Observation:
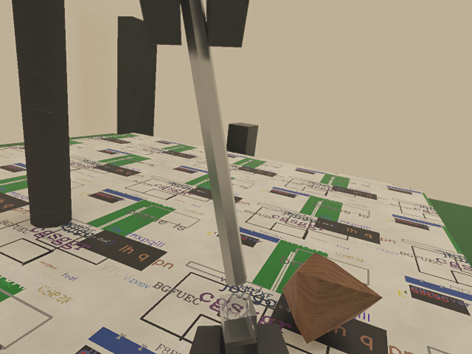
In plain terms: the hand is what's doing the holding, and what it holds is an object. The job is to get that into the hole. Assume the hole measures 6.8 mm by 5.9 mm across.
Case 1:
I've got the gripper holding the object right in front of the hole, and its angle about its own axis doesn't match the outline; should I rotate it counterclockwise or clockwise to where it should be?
Rotate it 17° counterclockwise.
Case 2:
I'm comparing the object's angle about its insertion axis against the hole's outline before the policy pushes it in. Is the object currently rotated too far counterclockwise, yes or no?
No.
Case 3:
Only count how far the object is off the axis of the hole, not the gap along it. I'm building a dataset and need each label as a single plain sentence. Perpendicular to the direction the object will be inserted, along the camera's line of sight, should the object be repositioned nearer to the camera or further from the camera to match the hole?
It should be repositioned further from the camera.
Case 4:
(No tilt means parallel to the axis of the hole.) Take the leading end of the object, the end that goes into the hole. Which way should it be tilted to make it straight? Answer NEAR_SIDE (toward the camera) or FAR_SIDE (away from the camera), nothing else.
FAR_SIDE
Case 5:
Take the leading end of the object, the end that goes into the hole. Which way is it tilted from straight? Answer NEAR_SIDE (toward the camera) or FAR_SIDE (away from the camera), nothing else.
NEAR_SIDE
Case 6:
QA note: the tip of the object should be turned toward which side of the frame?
Left
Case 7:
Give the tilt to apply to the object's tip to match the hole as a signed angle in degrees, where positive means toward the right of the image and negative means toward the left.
-7°
